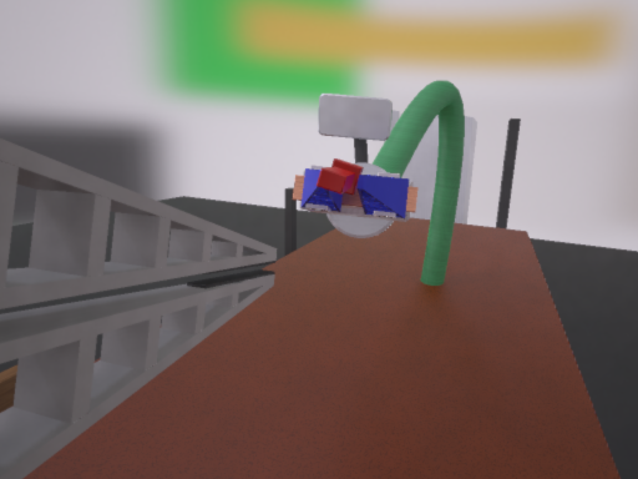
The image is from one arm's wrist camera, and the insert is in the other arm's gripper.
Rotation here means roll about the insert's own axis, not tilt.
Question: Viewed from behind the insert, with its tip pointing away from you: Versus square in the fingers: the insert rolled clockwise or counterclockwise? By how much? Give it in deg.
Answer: Counterclockwise, 12 deg

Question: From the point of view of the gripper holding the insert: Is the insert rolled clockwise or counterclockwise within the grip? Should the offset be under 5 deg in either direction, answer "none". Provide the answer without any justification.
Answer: Counterclockwise

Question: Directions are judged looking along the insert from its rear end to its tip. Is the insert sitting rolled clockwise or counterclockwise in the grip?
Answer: Counterclockwise
